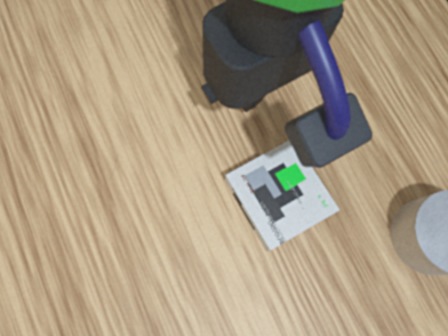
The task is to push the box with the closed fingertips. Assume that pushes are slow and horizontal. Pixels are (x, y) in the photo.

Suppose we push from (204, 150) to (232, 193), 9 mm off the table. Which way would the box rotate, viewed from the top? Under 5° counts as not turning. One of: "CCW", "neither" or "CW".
CCW
